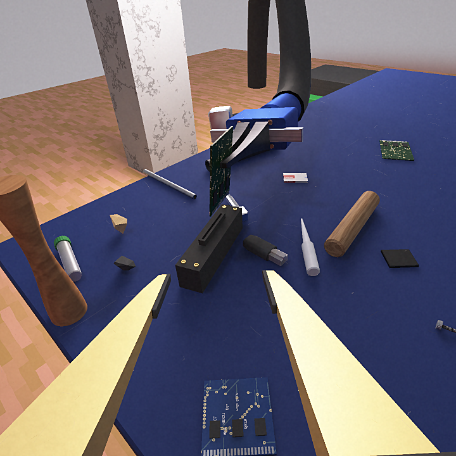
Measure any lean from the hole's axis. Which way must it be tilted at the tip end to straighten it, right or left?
right
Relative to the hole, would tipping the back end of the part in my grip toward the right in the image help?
No
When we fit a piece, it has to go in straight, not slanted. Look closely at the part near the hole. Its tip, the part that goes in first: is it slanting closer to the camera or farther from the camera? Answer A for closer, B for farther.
B
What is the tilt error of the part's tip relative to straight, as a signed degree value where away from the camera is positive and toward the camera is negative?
+2.8°
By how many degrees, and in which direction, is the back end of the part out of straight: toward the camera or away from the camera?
2.8°, toward the camera
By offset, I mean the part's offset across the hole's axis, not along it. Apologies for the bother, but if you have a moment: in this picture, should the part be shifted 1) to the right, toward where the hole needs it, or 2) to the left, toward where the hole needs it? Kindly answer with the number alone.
2
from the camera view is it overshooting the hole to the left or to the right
to the right
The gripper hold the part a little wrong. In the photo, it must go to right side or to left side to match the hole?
Left side
